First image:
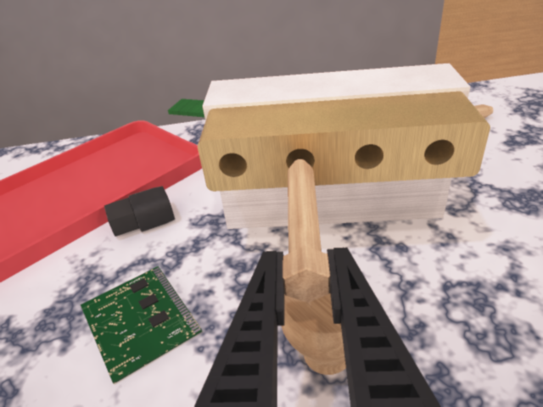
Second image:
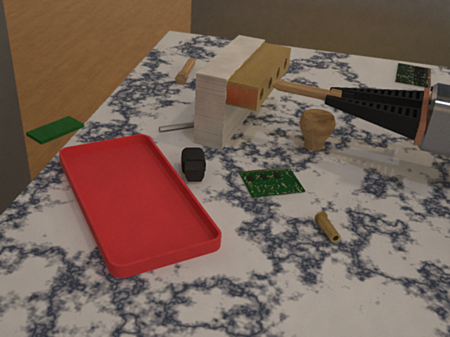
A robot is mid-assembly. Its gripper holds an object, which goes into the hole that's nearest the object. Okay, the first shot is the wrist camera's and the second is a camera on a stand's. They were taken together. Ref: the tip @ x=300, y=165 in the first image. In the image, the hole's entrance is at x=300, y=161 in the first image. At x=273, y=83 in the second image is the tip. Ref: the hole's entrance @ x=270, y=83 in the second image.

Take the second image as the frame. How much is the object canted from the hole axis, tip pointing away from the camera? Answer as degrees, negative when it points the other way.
0
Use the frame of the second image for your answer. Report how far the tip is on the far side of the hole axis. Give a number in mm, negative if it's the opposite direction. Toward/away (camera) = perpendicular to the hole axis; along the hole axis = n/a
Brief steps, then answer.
The second image: tip at x=273, y=83, hole at x=270, y=83
The first image: tip at x=300, y=165, hole at x=300, y=161
Let g be the gap along the axis, d the offset away from the second image's camera, and s the offset downward in the second image
s ≈ 0.2 mm
In the second image it looks 3.2 mm out along the axis: 0.98 g + 0.22 d = 3.2
In the first image it looks -0.2 mm across the axis (right is positive): 0.91 d - 0.41 s = -0.2
Solving: g = 3.3 mm, d = -0.1 mm
Final answer: -0.1
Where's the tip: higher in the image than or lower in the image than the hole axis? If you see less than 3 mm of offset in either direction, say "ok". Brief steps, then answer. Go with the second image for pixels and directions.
Tip at x=273, y=83, hole at x=270, y=83
Gap along the axis ≈ 3.4 mm
Pushed straight in, it lands at x=270, y=83
Its miss has a component of 0.2 px down in the image
Scale that way ≈ 0.94 px/mm
Offset = 0.2 / 0.94 = 0.2 mm
Final answer: ok
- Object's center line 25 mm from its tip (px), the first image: x=301, y=197
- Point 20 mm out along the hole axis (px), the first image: x=301, y=185
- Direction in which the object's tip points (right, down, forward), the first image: [0.02, -0.61, 0.79]
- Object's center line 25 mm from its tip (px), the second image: x=295, y=88
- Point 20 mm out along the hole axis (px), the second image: x=288, y=86
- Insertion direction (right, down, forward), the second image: [-0.93, -0.24, 0.26]
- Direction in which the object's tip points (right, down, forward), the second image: [-0.93, -0.24, 0.26]
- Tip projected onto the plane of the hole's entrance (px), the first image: x=299, y=161
